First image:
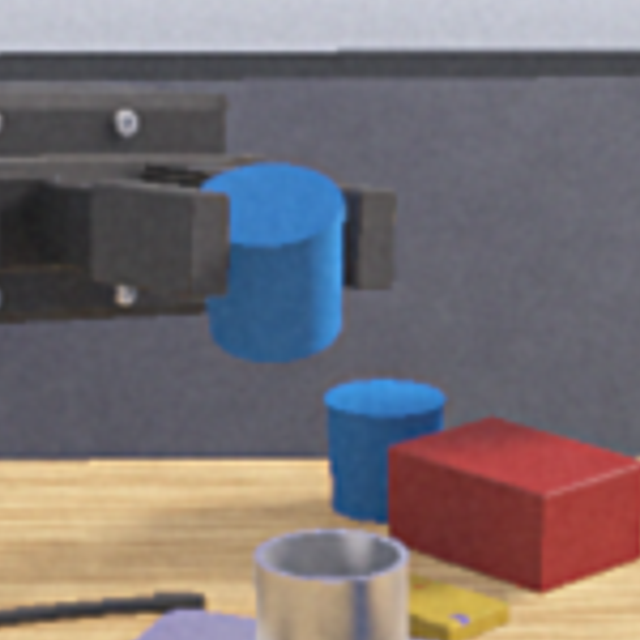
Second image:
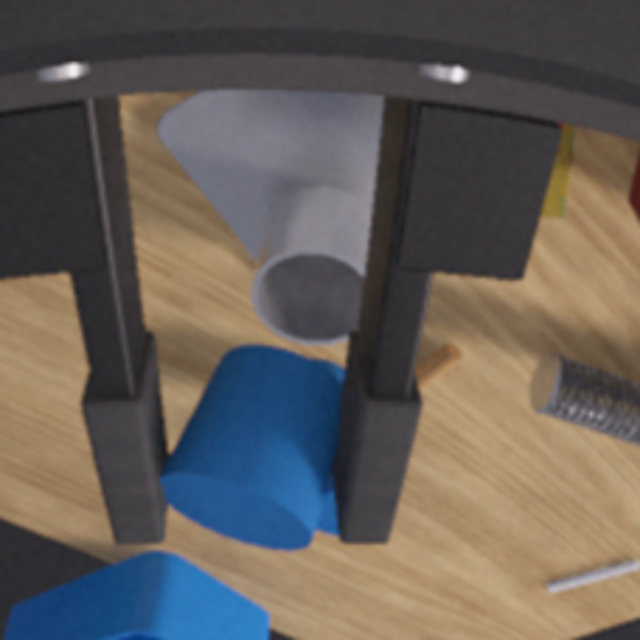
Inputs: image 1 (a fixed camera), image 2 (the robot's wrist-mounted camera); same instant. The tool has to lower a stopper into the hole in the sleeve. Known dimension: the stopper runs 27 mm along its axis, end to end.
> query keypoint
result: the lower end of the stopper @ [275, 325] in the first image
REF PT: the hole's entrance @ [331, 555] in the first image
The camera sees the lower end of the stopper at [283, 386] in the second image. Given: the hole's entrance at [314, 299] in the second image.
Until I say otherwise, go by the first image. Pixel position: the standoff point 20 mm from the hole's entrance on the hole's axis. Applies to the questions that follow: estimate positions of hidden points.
[331, 459]
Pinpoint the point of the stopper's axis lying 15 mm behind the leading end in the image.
[270, 259]
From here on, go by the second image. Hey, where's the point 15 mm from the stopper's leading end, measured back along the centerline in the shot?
[256, 454]
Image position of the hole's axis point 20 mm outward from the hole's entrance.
[308, 353]
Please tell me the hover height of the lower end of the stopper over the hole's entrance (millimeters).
44.5 mm
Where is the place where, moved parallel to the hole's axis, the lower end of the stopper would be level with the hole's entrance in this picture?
[301, 254]
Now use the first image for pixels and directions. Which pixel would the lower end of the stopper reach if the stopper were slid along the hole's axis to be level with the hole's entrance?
[276, 541]
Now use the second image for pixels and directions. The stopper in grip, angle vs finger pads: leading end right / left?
Right
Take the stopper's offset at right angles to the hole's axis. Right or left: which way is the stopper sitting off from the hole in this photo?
left
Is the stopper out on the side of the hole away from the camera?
No
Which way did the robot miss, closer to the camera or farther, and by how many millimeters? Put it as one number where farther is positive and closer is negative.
-13.2 mm
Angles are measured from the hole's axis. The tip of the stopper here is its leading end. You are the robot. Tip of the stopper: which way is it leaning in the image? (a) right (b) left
a
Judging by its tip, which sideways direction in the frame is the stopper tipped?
Right
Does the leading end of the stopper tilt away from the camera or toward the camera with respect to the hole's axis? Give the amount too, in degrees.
Toward, 13°
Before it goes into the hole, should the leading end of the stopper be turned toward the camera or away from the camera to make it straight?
away
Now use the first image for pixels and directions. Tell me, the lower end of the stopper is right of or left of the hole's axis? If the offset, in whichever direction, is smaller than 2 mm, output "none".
Left
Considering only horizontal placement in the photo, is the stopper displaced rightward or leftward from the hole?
It's displaced leftward.
